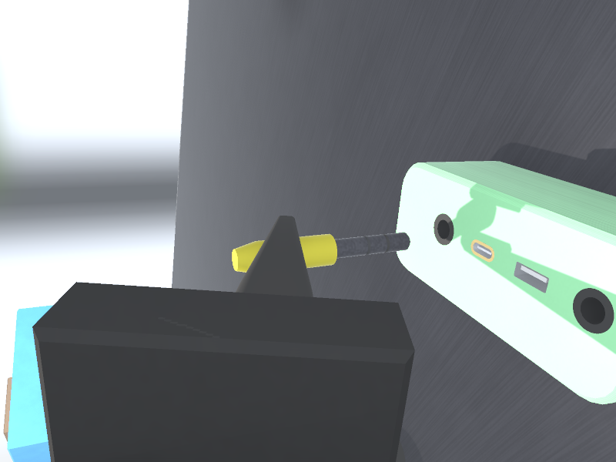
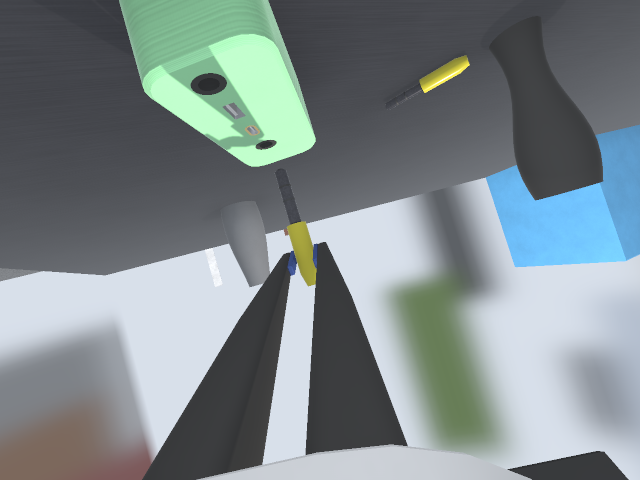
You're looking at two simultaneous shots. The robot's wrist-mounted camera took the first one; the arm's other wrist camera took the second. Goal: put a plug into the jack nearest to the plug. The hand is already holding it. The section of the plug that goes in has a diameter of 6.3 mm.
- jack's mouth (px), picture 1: (443, 229)
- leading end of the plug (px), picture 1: (406, 240)
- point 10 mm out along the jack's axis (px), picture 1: (420, 231)
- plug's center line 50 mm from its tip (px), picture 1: (272, 255)
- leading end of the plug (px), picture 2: (279, 170)
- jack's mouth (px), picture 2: (266, 144)
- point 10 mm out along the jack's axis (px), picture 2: (271, 162)
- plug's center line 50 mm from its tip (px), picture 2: (307, 261)
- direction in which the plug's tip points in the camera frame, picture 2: [-0.29, -0.95, 0.07]
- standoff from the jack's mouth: 15.1 mm
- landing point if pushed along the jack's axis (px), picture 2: (271, 142)
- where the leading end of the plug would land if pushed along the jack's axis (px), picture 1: (441, 237)
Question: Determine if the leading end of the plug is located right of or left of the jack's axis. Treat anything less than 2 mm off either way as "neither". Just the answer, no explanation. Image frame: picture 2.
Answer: right
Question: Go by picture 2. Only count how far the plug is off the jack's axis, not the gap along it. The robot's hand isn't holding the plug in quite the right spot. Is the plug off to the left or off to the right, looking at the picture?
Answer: It's off to the right.
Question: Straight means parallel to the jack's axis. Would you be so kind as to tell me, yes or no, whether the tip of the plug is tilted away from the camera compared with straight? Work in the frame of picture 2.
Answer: Yes
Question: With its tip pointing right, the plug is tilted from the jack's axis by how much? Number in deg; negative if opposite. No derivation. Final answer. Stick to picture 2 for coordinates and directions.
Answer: 0
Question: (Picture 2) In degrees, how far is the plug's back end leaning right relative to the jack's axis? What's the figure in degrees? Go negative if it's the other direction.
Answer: 0
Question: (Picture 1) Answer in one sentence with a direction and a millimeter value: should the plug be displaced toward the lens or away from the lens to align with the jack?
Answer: It should be displaced 1.4 mm toward the lens.
